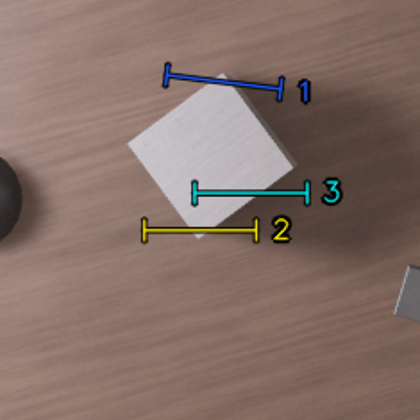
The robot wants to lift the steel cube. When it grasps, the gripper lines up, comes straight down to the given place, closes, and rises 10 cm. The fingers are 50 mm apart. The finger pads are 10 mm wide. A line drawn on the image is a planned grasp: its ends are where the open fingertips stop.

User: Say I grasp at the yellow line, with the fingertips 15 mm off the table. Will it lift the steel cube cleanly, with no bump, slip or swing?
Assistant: No.
